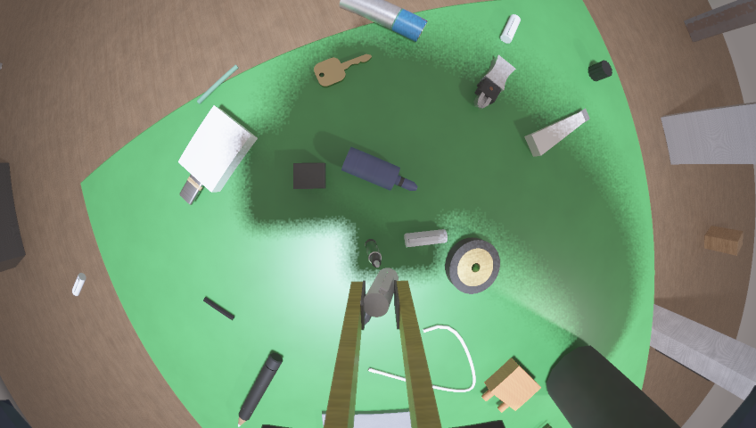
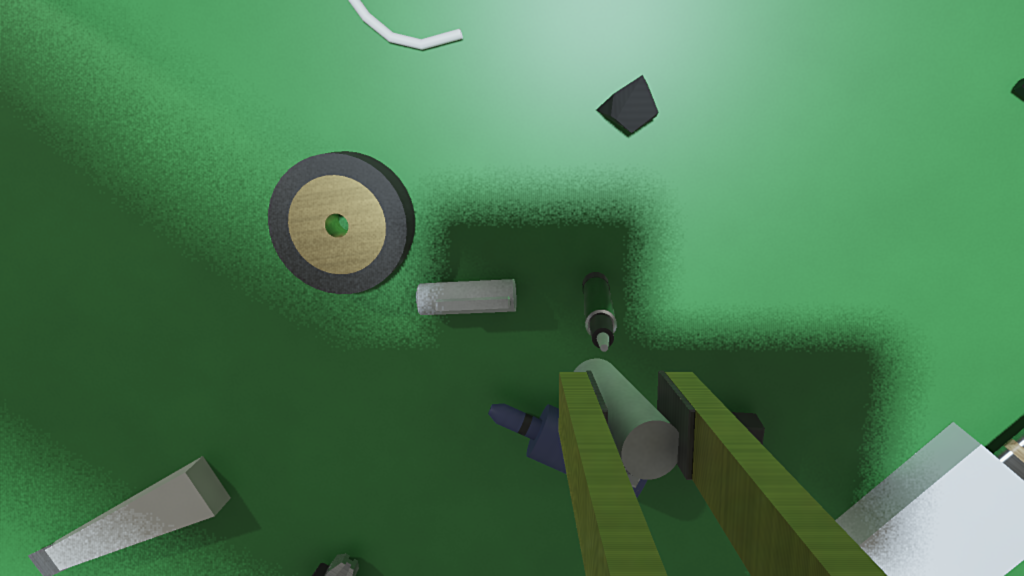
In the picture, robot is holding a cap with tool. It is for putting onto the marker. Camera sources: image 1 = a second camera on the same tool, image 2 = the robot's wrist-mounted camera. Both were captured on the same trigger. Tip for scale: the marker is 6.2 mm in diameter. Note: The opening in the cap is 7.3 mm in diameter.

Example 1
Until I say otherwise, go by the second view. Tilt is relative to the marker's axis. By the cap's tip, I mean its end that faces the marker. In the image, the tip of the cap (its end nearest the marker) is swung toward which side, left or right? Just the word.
left
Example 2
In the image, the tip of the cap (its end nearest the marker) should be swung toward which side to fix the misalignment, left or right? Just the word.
right
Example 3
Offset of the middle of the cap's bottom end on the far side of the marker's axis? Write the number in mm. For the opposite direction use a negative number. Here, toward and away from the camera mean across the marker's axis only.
-0.5
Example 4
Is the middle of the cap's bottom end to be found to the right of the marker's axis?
no
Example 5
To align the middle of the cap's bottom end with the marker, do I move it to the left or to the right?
right
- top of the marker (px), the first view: (377, 266)
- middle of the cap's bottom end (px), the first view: (387, 277)
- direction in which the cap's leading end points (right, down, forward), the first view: [0.18, -0.13, 0.97]
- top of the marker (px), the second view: (604, 347)
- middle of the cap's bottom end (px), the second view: (593, 382)
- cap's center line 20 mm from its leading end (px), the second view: (627, 421)
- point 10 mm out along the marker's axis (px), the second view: (606, 363)
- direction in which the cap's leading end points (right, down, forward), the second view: [-0.19, -0.22, 0.96]
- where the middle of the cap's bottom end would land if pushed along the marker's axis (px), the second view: (590, 347)
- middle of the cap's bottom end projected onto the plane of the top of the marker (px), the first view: (383, 266)
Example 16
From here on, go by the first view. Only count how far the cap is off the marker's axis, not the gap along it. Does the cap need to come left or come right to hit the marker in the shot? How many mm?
Left, 3.0 mm
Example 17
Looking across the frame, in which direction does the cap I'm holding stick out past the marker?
To the right.
